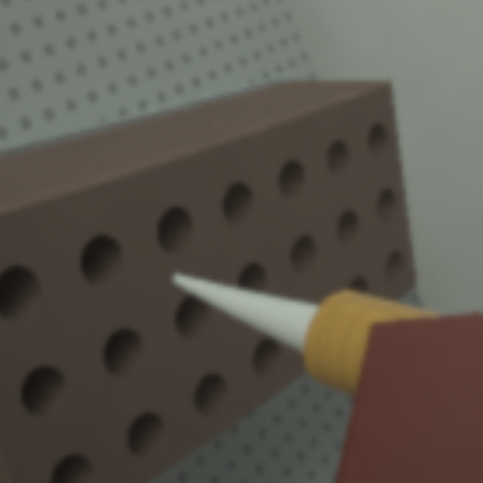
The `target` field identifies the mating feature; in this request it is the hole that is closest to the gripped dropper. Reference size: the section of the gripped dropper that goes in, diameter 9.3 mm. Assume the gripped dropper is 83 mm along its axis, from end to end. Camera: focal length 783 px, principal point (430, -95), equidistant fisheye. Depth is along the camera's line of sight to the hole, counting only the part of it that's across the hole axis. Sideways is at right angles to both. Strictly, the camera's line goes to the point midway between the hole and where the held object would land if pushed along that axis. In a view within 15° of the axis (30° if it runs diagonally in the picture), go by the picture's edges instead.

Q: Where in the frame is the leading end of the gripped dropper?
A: (177, 279)

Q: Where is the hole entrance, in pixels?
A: (102, 260)

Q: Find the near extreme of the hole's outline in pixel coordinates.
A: (81, 254)

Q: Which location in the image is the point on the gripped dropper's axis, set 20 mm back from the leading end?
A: (245, 306)

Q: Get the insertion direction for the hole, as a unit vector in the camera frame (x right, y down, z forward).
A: [-0.88, 0.13, 0.46]

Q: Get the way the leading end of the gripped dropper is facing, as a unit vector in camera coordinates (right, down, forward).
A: [-0.81, 0.09, 0.57]

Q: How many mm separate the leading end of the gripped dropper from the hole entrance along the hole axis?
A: 23.3 mm

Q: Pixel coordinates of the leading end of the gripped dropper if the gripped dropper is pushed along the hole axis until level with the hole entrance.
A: (103, 259)

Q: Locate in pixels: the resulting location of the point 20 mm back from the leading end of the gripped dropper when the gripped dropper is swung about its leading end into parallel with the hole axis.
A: (255, 297)

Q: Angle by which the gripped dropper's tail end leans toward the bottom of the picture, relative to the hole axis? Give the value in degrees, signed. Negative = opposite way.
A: 5

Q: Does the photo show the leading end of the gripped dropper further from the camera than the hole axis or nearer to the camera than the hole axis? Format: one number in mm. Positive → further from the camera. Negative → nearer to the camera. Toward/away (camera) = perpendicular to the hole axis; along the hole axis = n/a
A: 0.2

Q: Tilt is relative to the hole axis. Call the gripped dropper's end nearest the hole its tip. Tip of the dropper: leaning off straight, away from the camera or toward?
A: Away

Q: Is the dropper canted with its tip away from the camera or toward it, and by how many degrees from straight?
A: Tip away from the camera, 5°
